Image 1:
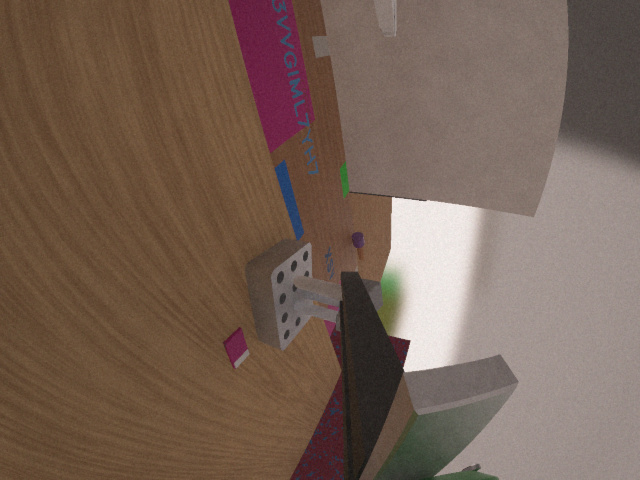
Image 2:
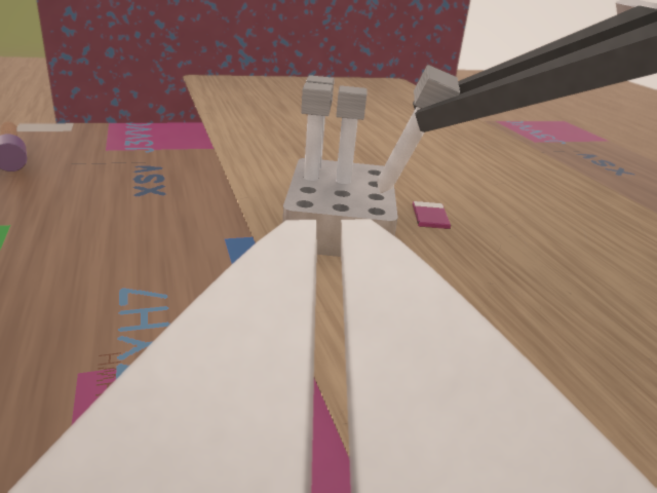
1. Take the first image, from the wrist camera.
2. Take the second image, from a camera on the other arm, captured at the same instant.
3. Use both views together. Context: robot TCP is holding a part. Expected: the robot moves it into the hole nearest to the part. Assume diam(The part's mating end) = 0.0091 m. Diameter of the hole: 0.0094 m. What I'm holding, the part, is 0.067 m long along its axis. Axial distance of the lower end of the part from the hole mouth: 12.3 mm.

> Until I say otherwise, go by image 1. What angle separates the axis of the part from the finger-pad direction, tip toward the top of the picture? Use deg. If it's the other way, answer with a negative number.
-11
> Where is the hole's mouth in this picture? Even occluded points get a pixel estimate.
(280, 277)
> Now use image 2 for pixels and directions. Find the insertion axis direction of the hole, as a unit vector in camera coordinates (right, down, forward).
[-0.08, 0.87, 0.48]
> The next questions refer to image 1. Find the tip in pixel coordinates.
(294, 280)
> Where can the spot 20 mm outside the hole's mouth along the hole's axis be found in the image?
(304, 283)
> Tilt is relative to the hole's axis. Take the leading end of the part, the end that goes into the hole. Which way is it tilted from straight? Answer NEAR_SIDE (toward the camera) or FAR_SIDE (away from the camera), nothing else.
FAR_SIDE
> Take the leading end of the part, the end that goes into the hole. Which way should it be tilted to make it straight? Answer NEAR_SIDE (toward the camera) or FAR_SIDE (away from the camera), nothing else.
NEAR_SIDE
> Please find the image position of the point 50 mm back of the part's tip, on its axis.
(350, 294)
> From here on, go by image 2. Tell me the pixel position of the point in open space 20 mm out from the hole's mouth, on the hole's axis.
(381, 176)
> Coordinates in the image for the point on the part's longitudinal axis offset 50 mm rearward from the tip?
(425, 110)
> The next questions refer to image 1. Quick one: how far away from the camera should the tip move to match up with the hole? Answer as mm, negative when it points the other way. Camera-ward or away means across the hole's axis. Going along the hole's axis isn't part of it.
1.2
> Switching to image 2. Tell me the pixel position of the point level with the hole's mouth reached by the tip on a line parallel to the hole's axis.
(377, 212)
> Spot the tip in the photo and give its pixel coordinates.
(380, 191)
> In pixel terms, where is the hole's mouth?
(376, 211)
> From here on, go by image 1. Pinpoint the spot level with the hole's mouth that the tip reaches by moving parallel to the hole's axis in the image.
(279, 276)
